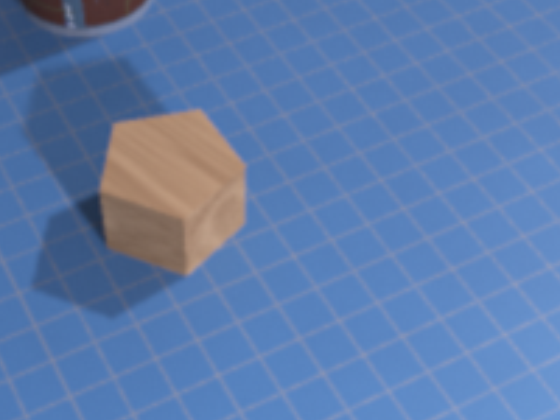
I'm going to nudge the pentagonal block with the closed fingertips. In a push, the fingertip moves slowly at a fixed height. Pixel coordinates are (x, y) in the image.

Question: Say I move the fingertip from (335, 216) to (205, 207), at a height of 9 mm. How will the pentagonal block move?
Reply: It slides along with almost no turn.
